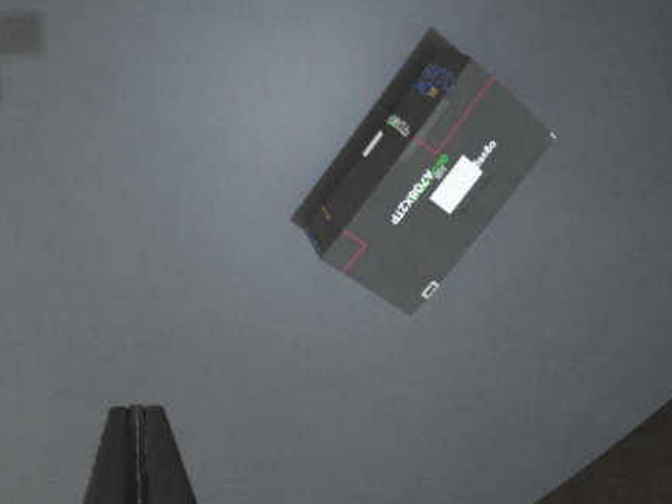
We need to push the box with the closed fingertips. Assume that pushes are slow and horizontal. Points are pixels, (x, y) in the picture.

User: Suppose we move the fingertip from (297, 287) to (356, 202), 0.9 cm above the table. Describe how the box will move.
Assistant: It slides, and turns clockwise by about 15° (seen from above).

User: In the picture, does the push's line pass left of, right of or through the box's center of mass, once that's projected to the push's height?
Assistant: Left of it

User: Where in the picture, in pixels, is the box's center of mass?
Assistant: (430, 183)

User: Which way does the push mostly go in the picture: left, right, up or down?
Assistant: up
